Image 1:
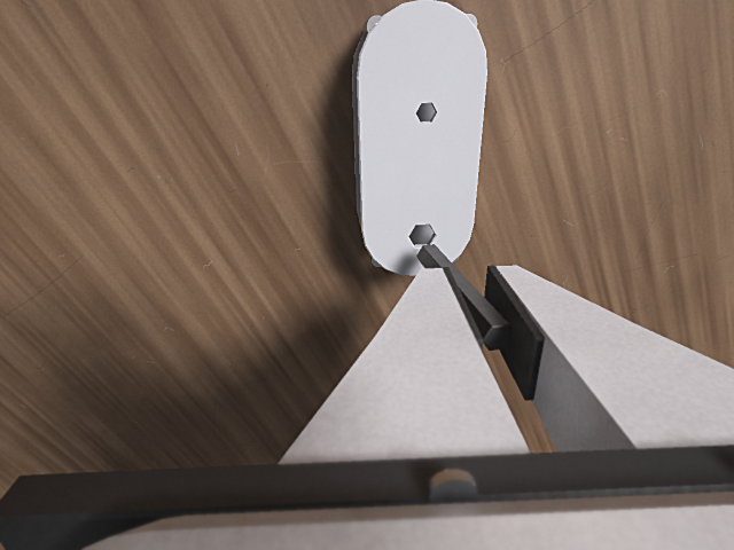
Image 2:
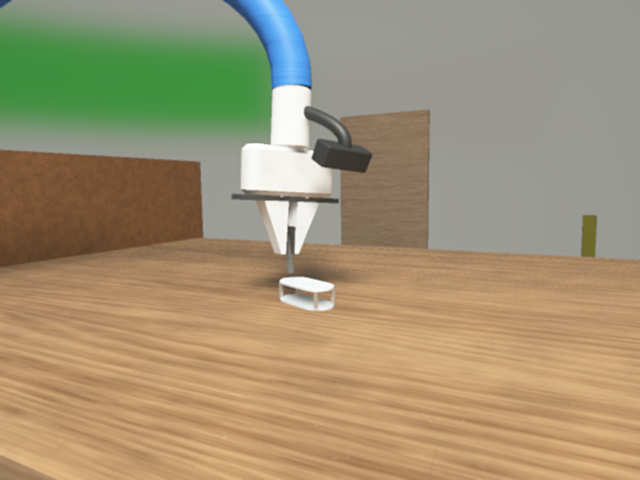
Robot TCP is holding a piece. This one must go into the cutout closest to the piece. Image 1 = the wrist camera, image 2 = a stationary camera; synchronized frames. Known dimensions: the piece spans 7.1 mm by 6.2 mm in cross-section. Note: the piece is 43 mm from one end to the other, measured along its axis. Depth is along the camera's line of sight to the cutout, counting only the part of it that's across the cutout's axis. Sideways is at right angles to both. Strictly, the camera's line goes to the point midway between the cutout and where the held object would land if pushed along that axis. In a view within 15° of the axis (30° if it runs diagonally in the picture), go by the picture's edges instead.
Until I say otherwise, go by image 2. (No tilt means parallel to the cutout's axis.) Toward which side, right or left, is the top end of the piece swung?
left
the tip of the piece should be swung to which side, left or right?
left
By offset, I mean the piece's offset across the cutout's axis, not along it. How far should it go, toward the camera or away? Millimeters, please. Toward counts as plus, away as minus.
+2 mm
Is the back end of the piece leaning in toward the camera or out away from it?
toward
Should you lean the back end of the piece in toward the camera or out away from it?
away
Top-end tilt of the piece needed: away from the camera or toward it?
The top end needs tilting 4° away from the camera.
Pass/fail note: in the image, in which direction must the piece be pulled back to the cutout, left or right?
Right
